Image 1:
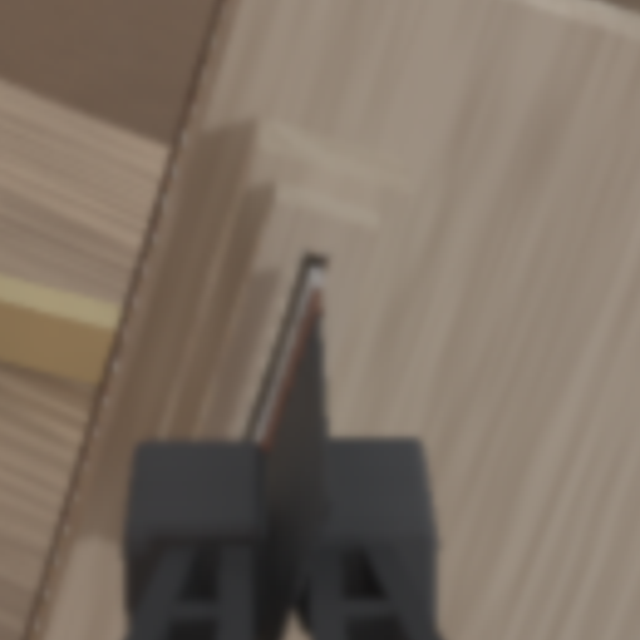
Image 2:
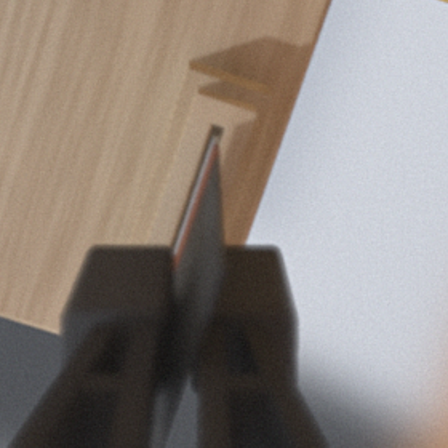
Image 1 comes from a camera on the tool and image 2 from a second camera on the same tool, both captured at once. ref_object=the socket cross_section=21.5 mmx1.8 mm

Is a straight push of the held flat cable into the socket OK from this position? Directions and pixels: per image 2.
Yes. It's lined up and straight, so slide it straight in.
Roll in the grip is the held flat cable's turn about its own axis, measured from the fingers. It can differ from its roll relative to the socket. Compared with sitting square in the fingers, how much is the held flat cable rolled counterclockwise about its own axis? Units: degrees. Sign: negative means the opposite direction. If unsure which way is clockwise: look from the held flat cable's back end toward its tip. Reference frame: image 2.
-18.4
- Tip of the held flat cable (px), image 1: [274, 392]
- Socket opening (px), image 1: [271, 384]
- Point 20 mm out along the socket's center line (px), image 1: [272, 490]
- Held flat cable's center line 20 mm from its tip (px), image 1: [275, 500]
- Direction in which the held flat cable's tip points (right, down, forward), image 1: [0.01, -0.43, 0.91]
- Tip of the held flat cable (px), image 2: [191, 210]
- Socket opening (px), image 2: [193, 202]
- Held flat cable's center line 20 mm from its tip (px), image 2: [186, 273]
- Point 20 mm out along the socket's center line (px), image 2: [189, 262]
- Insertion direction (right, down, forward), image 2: [0.00, -0.13, 0.99]
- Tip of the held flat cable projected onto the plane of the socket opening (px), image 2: [191, 204]
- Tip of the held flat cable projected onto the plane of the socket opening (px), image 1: [274, 381]
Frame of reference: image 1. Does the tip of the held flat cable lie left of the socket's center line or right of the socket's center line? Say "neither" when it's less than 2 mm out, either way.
neither
